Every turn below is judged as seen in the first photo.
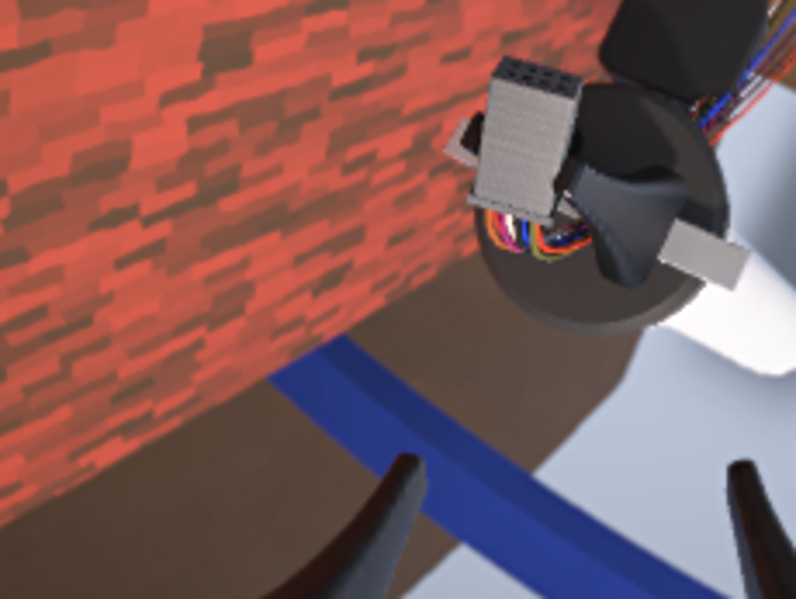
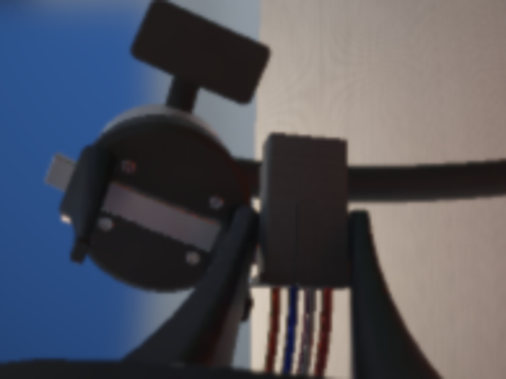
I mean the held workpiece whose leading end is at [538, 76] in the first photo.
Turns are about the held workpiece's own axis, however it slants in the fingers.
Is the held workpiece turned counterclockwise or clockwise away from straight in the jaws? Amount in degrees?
Counterclockwise, 16.2°
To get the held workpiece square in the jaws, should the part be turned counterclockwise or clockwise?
Clockwise
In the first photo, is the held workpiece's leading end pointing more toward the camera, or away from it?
Toward
